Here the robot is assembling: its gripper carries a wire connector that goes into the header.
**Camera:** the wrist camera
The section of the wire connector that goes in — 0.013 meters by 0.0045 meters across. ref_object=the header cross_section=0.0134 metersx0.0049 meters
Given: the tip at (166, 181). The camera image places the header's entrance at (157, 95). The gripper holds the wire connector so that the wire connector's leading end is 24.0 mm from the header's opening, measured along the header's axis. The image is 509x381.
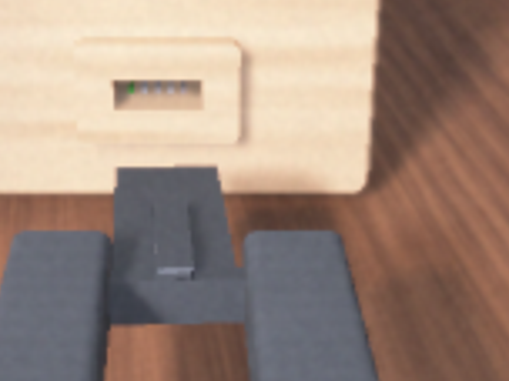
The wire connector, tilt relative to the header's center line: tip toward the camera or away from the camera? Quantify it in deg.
4.5° away

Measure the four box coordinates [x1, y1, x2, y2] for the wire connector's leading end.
[115, 164, 217, 198]

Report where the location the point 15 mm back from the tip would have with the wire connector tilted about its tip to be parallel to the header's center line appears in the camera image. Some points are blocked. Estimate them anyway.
(165, 252)

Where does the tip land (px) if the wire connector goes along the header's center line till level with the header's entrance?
(168, 95)

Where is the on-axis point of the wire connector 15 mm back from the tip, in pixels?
(170, 243)

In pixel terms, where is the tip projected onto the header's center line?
(153, 181)

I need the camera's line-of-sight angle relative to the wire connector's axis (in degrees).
27.1

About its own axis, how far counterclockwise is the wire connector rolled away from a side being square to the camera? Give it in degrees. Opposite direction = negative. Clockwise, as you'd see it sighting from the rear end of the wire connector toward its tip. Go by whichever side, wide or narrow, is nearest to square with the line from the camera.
-3.6
